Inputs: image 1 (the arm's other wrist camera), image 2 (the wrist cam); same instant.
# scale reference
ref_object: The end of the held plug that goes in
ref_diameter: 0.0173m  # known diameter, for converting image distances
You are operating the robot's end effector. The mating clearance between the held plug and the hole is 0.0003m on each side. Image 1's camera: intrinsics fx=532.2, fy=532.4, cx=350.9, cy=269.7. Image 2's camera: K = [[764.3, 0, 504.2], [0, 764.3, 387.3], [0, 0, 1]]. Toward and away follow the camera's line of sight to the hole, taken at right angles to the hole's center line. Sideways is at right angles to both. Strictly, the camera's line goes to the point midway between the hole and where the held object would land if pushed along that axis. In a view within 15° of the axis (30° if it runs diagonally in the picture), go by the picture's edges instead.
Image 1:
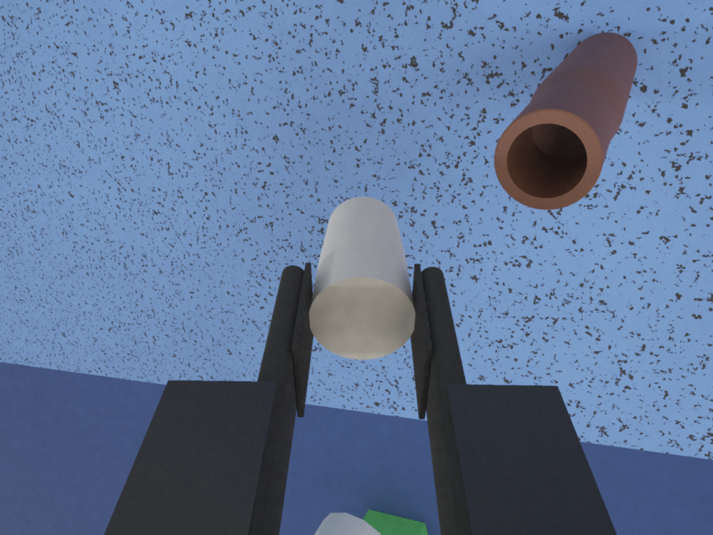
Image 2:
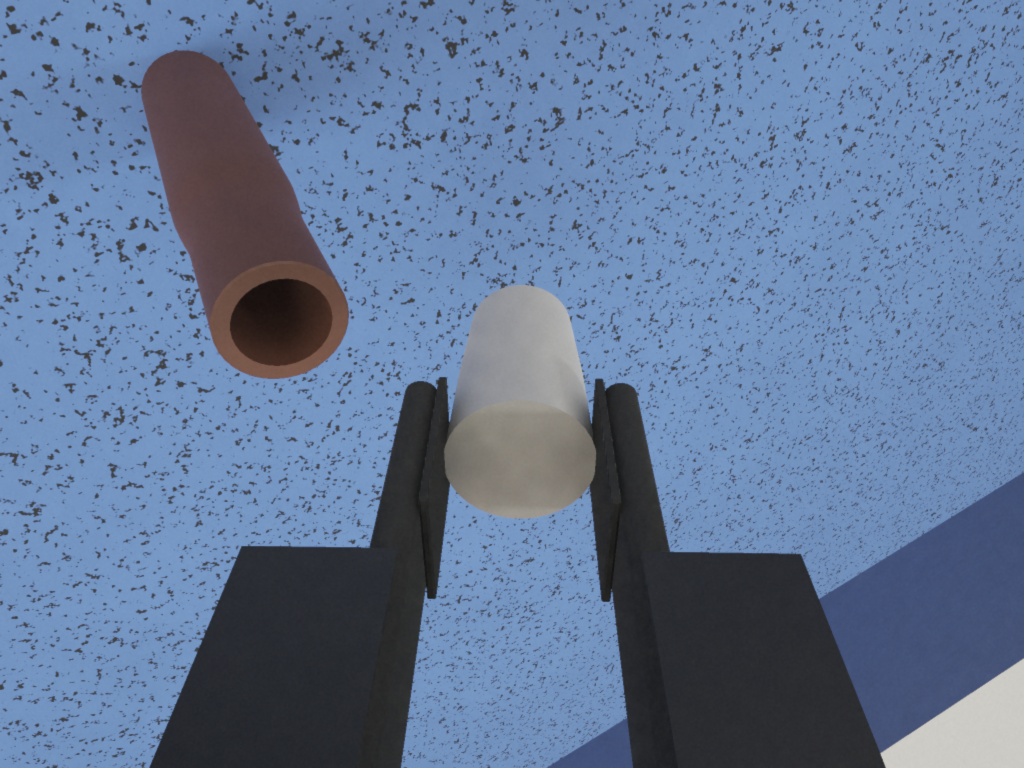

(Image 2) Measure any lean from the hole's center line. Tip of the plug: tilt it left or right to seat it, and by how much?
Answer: Left by 22°
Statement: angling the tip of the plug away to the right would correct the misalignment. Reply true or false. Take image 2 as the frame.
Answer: false
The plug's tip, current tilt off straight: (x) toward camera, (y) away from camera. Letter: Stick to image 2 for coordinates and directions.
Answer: y
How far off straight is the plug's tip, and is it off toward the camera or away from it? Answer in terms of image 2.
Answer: 13°, away from the camera
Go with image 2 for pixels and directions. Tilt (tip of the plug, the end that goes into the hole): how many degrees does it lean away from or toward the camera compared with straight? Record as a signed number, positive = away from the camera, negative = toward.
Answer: 13°
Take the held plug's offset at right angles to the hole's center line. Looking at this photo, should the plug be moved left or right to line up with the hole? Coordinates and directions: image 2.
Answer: It should be moved left.
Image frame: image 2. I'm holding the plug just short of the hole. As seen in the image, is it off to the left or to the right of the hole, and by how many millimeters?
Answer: To the right, 33.1 mm
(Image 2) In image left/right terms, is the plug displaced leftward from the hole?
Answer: No
